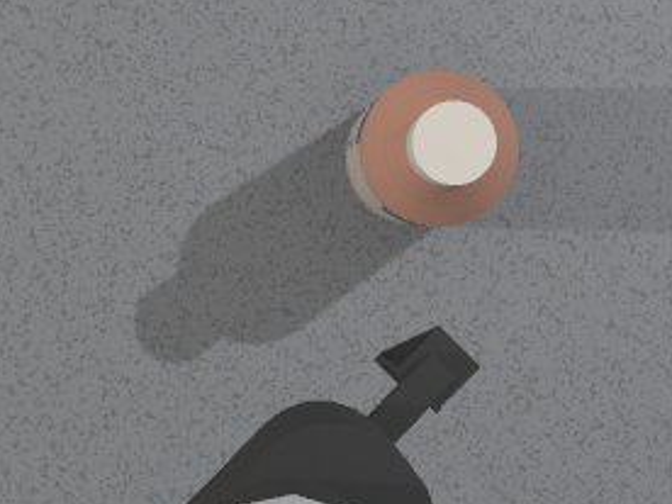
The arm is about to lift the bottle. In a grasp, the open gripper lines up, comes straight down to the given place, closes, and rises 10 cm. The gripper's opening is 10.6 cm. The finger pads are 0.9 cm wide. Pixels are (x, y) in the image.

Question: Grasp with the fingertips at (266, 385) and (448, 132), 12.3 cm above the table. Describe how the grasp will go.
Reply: A finger hits the bottle on the way in.
